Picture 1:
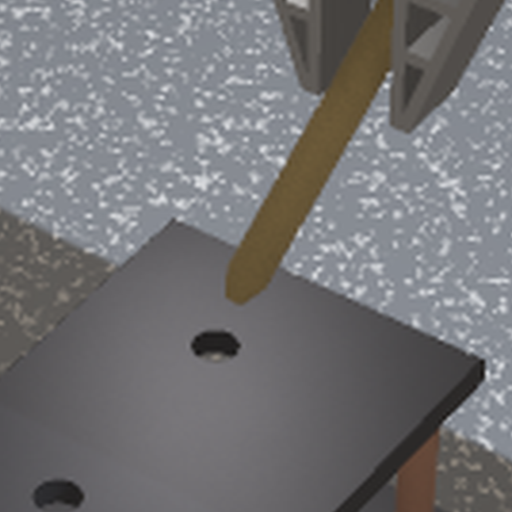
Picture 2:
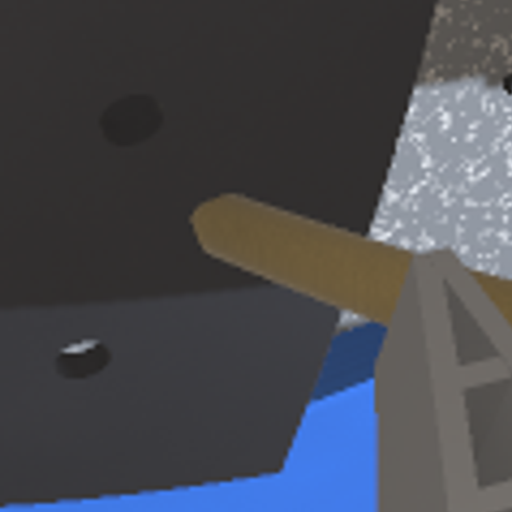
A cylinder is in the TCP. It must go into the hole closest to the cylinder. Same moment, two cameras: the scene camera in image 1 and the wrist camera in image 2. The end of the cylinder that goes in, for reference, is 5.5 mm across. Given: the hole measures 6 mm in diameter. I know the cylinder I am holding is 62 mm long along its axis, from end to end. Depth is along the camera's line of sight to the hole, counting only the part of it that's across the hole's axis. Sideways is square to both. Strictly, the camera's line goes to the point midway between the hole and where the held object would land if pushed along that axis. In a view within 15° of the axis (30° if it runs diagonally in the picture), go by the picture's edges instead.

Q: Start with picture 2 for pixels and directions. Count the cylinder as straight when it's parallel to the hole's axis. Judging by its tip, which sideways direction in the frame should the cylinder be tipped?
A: Right
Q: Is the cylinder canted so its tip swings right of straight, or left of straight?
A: Left
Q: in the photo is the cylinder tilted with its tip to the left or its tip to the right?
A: left
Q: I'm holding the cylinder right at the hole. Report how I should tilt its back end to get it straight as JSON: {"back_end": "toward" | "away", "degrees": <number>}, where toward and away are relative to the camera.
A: {"back_end": "away", "degrees": 19}
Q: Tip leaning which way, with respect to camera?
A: Away from the camera.
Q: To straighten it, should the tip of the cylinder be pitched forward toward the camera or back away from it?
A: The tip should be pitched forward toward the camera.
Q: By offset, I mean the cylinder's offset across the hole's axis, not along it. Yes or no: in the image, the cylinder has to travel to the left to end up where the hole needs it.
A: Yes
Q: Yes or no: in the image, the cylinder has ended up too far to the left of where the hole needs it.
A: No
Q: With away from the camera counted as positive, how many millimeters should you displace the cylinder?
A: -4 mm
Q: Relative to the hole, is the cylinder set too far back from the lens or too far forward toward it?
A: Too far back from the lens, 4 mm.
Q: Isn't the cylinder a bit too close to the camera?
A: No
